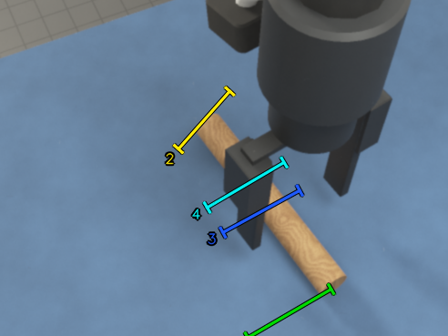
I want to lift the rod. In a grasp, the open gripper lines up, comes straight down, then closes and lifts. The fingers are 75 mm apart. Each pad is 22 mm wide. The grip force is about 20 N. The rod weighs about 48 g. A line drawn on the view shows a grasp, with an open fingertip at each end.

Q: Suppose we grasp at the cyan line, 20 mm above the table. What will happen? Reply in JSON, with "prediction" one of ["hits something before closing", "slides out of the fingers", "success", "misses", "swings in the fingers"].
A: {"prediction": "slides out of the fingers"}
